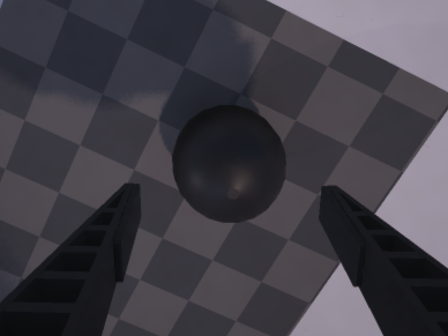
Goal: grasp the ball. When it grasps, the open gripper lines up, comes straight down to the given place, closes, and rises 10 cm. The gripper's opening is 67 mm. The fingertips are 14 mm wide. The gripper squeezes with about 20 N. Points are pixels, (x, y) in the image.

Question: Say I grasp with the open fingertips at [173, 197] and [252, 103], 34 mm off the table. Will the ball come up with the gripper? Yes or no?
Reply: Yes
